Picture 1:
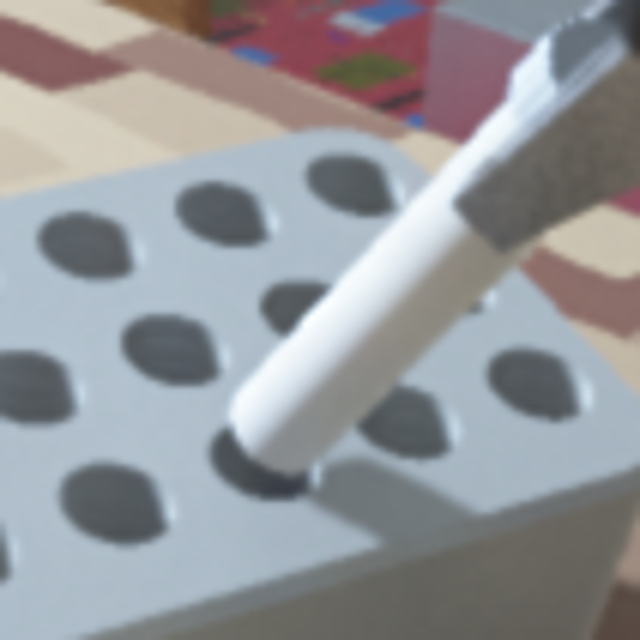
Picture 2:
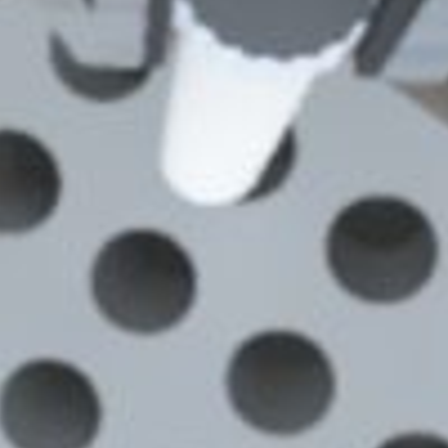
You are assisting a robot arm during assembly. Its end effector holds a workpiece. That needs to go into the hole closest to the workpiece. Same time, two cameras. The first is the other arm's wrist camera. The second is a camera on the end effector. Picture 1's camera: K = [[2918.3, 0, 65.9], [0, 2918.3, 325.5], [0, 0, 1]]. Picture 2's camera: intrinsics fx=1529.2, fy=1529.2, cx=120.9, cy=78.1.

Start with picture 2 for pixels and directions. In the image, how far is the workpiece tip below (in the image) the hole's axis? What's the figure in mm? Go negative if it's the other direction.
0.4
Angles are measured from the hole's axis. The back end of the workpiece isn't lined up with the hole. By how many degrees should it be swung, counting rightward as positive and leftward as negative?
-9°
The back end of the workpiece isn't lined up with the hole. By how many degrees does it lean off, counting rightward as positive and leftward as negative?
+9°
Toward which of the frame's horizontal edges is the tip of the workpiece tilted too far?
Toward the bottom edge
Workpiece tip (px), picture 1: x=276, y=430
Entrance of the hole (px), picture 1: x=265, y=461
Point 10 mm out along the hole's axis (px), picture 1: x=285, y=394
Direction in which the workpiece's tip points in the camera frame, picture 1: [-0.38, 0.48, 0.79]
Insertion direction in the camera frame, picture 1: [-0.17, 0.75, 0.64]
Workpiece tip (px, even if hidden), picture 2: x=211, y=153
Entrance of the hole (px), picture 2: x=240, y=147
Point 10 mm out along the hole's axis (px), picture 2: x=232, y=161
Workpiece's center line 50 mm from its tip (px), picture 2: x=251, y=37
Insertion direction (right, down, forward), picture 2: [0.16, -0.09, 0.98]
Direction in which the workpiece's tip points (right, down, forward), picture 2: [-0.01, 0.23, 0.97]
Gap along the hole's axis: 2.0 mm
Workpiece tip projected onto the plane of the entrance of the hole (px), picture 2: x=213, y=150
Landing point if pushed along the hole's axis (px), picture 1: x=272, y=443
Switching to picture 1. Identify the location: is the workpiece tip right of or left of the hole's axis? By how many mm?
Right, 0.2 mm
